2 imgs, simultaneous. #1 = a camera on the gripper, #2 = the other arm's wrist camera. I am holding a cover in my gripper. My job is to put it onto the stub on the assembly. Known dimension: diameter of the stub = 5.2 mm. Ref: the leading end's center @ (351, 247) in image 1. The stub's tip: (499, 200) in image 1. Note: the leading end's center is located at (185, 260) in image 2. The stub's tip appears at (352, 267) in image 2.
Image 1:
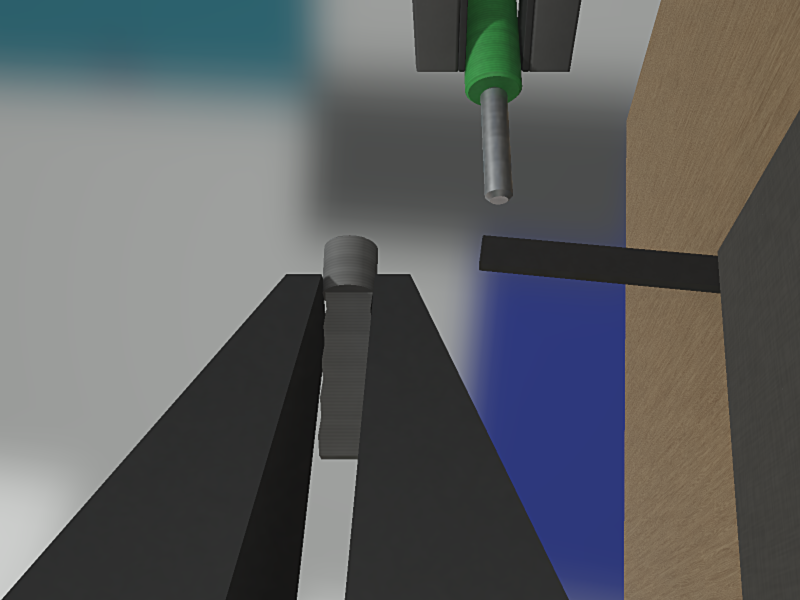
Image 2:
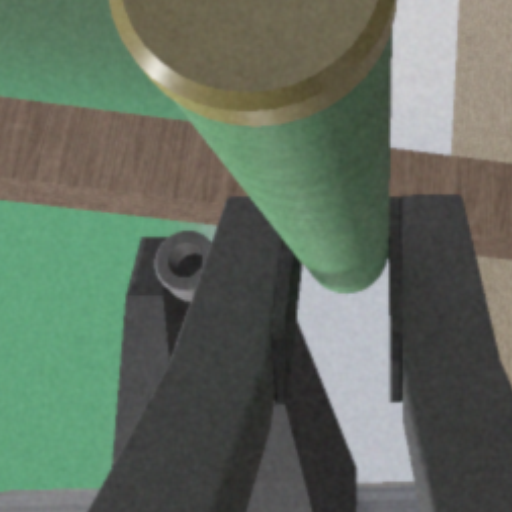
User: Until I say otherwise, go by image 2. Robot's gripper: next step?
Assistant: Swing the cover's back end 6° up in the image, pivoting on its leading end. Shift the cover 27.1 mm right and 1.7 mm down in the image. Then push it straight on.
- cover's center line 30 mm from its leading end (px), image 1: (345, 408)
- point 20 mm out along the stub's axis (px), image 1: (504, 304)
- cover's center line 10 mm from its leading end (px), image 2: (195, 271)
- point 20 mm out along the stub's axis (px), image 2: (356, 277)
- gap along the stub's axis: 8.5 mm
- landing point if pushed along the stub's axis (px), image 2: (175, 254)
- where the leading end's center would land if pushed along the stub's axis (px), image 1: (352, 205)
